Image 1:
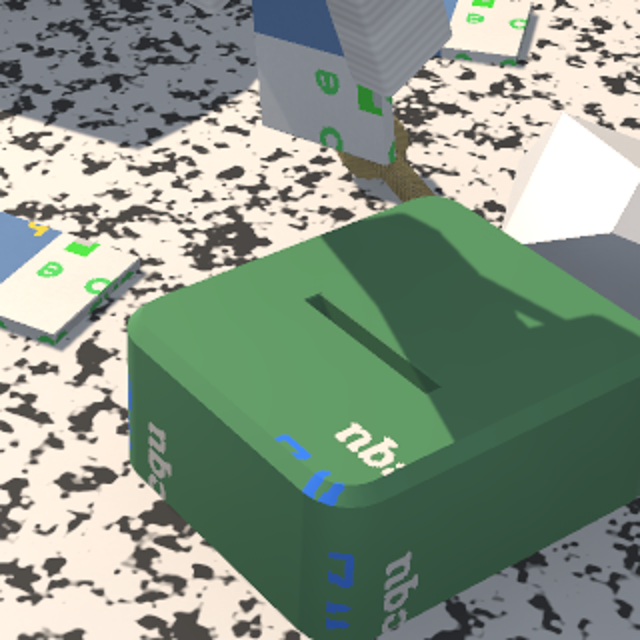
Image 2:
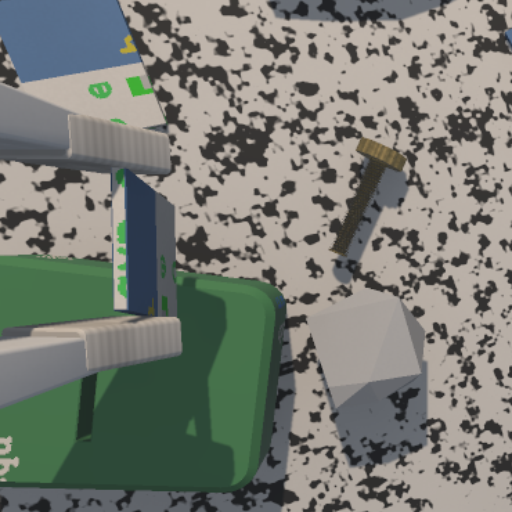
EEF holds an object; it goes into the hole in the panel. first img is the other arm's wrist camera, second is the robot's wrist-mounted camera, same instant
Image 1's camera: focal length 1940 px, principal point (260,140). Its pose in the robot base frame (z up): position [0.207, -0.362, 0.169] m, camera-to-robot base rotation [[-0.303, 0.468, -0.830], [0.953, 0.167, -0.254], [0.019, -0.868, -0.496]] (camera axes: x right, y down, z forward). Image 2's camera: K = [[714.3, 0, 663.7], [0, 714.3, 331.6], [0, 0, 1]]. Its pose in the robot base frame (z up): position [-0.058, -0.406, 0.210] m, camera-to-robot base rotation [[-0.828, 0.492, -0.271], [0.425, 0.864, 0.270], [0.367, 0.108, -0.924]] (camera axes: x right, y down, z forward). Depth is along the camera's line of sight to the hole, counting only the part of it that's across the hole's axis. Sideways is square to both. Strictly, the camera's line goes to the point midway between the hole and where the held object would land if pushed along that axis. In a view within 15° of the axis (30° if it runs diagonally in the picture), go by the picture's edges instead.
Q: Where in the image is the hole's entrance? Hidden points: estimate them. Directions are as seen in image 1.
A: (371,341)
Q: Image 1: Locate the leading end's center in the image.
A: (327,143)
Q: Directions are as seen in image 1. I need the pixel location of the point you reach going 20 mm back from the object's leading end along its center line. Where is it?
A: (317,8)
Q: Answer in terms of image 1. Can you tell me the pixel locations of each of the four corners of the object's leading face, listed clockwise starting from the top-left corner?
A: (262,126), (272,121), (395,161), (385,166)
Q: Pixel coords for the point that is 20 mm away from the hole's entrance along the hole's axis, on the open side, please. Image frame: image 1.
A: (379,208)
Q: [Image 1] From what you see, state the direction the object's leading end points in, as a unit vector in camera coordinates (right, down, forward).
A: [0.08, 0.92, 0.39]
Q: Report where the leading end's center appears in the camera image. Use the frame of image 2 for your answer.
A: (170,263)
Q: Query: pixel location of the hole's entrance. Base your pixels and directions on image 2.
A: (88,385)
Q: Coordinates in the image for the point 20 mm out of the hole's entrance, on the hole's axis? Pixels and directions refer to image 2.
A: (48,404)
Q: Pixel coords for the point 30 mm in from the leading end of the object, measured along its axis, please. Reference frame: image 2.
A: (123,240)
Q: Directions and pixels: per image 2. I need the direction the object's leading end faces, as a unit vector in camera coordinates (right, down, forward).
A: [-0.38, 0.04, 0.93]
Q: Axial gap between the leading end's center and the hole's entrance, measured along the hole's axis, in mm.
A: 10.7 mm
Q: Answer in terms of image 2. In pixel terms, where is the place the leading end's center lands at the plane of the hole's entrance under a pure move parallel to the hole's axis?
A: (183,262)
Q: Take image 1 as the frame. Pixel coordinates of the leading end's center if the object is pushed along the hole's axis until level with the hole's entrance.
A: (324,208)
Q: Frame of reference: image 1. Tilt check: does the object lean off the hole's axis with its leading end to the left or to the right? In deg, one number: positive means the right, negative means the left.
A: 6
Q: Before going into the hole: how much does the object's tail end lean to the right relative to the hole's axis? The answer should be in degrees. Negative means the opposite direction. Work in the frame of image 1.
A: -6
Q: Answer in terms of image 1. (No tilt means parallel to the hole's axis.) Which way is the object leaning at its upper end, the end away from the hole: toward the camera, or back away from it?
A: Back away from it
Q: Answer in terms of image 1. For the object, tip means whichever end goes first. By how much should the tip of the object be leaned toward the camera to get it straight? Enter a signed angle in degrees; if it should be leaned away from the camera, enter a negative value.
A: -6°
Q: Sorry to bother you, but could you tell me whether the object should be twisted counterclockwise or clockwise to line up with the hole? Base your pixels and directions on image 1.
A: Clockwise
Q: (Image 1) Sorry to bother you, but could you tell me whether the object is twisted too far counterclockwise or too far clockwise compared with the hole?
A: Counterclockwise
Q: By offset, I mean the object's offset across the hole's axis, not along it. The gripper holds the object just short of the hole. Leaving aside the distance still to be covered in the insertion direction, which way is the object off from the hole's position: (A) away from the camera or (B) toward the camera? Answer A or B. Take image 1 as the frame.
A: A
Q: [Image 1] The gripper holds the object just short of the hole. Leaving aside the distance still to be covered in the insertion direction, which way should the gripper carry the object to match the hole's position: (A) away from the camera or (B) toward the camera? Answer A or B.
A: B
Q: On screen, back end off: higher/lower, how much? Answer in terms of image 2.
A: Higher, 8°
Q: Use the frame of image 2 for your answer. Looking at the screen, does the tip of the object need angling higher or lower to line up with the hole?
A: Higher
